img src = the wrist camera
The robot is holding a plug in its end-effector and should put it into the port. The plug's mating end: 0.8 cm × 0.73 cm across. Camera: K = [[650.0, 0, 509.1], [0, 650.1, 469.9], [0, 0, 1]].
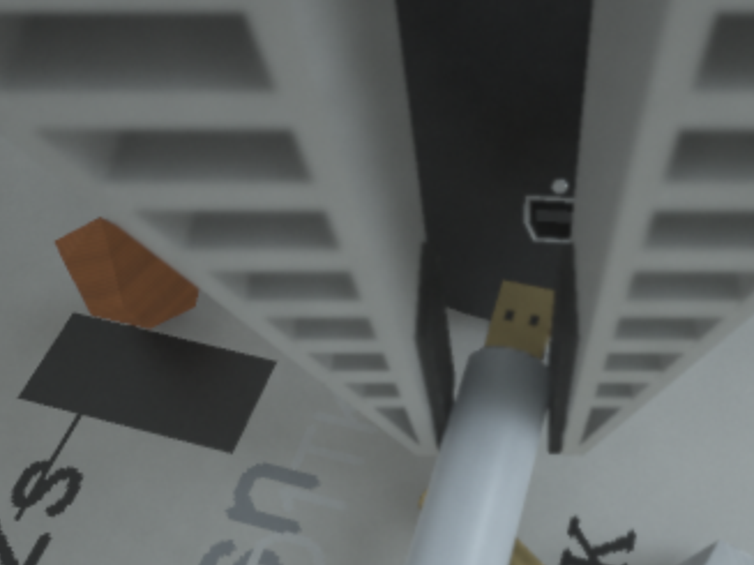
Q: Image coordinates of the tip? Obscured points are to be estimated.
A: (530, 300)
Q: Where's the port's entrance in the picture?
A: (556, 220)
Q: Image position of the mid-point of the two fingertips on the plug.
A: (500, 414)
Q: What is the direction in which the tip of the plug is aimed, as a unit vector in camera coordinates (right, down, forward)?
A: [0.24, -0.91, 0.35]
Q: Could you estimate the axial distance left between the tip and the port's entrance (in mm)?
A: 13.1 mm
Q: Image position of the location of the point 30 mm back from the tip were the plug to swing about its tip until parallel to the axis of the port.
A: (514, 490)
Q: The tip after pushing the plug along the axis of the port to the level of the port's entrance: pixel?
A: (536, 231)
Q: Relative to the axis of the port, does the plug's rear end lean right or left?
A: left
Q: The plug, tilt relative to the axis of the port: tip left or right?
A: right
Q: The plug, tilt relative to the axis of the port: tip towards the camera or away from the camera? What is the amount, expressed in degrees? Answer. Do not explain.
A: towards, 2°
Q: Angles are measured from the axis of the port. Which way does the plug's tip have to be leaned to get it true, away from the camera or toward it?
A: Away
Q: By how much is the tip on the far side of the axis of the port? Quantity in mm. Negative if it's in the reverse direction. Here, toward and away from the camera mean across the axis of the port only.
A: 2.4
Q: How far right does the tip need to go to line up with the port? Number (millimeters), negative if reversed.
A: 3.0
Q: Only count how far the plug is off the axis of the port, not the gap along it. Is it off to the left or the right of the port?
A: left
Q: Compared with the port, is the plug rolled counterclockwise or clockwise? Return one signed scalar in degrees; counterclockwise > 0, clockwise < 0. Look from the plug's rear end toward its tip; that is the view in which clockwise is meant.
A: 0
